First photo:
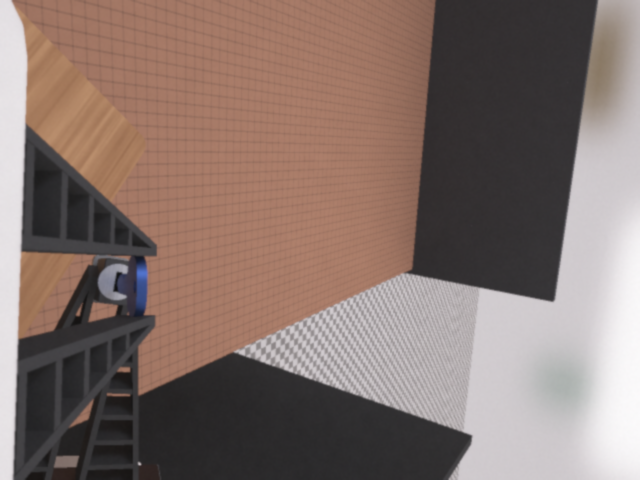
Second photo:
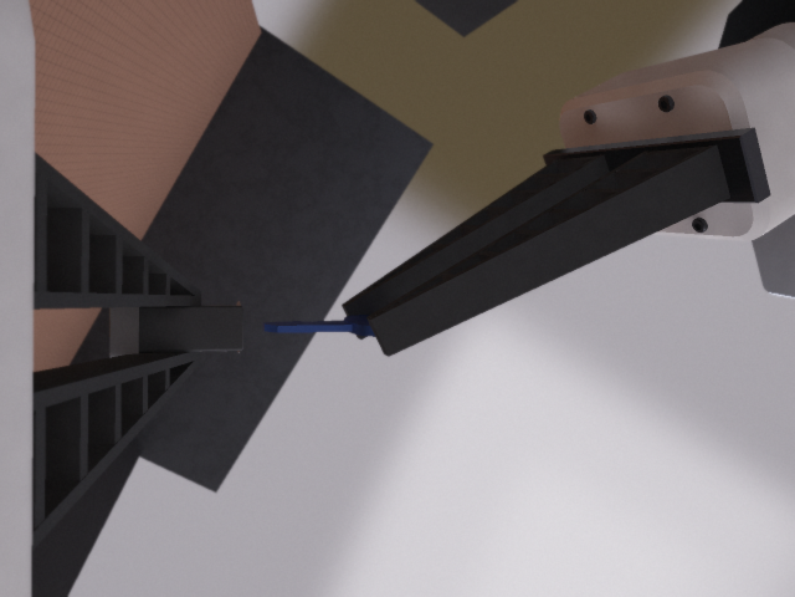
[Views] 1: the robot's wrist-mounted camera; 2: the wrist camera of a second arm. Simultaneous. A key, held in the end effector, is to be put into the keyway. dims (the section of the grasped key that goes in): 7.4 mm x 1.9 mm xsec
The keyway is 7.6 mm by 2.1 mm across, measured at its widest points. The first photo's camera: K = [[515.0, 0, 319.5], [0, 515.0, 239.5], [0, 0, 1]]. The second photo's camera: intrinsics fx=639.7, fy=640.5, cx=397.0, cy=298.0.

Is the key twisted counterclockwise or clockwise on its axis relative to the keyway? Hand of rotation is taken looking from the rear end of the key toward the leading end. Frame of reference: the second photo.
Counterclockwise
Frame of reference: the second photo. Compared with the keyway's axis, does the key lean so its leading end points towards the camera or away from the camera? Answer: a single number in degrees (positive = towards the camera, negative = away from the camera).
0
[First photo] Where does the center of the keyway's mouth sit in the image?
(117, 281)
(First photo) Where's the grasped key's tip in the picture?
(120, 282)
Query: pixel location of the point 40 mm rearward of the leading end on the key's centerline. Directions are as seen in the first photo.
(141, 287)
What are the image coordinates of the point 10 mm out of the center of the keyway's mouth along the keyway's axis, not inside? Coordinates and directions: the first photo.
(121, 282)
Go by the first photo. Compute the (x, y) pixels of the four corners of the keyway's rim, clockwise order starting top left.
(116, 271), (122, 272), (118, 292), (112, 291)
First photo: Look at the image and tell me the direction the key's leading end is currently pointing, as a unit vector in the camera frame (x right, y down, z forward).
[-0.49, 0.04, 0.87]
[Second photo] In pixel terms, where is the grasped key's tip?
(263, 326)
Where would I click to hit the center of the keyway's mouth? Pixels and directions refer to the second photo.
(238, 326)
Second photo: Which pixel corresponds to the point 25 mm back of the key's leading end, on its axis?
(353, 325)
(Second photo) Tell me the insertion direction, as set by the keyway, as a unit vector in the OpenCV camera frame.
[-0.92, -0.01, -0.39]
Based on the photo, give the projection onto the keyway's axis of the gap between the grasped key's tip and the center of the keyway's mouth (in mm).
6.5 mm
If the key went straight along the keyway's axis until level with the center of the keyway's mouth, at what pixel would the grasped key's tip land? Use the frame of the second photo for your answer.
(238, 327)
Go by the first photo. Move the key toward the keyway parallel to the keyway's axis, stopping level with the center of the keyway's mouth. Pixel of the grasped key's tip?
(117, 281)
